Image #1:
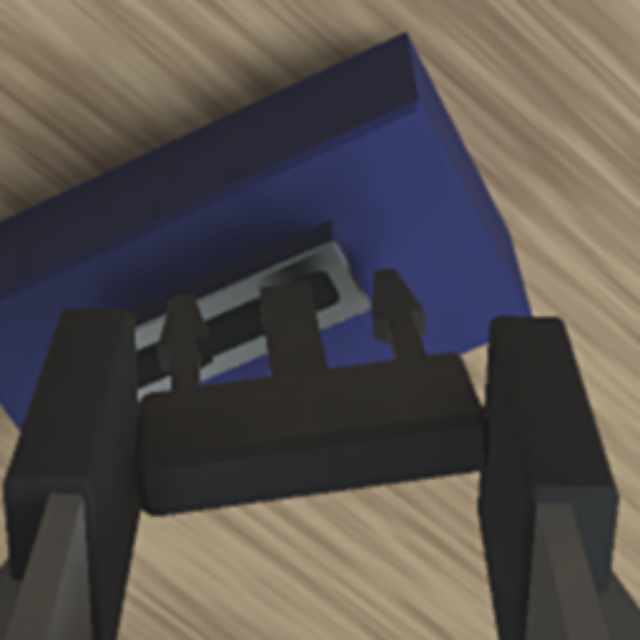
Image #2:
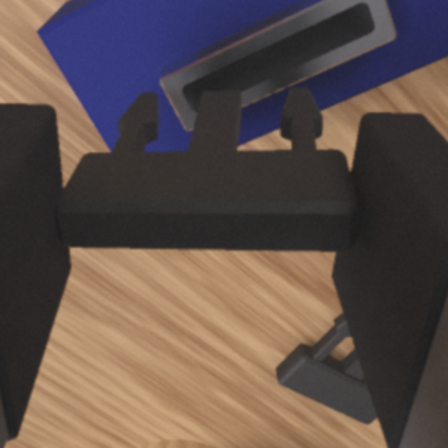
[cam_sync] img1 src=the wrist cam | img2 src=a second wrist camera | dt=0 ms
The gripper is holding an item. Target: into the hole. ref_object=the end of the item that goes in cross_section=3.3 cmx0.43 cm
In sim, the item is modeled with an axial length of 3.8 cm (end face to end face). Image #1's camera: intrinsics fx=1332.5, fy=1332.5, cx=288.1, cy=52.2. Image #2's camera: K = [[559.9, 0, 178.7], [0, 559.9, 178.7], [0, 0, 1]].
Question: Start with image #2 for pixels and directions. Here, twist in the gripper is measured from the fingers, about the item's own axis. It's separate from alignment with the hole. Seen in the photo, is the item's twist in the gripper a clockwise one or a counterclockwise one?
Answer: It's a counterclockwise twist.
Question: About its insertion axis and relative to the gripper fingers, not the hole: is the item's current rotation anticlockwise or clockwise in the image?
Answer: anticlockwise
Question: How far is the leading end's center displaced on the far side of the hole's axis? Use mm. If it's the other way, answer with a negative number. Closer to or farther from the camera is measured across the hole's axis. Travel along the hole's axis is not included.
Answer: 4.2
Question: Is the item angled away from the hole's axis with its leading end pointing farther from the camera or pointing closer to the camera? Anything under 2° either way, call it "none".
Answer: none
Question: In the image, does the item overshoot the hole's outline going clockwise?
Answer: Yes.
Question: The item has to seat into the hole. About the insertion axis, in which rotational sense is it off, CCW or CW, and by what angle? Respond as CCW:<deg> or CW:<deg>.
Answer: CW:22
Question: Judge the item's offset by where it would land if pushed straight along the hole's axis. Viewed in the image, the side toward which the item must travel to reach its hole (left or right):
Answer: Right
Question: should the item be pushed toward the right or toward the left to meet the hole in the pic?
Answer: toward the right
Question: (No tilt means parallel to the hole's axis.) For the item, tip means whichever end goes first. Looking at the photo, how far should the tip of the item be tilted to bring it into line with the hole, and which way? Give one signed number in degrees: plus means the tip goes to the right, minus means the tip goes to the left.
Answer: -7°
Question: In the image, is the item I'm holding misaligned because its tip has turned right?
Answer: Yes
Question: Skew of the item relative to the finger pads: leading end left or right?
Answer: Right
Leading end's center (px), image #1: [285, 297]
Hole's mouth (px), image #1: [219, 334]
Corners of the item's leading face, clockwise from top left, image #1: [169, 297], [396, 267], [399, 296], [173, 326]
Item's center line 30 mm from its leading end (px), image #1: [308, 427]
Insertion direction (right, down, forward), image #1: [0.02, -0.35, 0.94]
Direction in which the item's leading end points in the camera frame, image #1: [-0.09, -0.30, 0.95]
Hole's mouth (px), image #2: [275, 59]
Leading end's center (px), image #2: [222, 101]
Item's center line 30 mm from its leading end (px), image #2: [205, 194]
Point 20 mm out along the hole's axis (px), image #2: [292, 101]
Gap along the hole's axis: 1.9 mm
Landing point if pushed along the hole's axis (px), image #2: [222, 97]
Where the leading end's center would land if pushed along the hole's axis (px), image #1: [285, 289]
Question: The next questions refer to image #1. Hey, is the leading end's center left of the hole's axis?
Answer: No
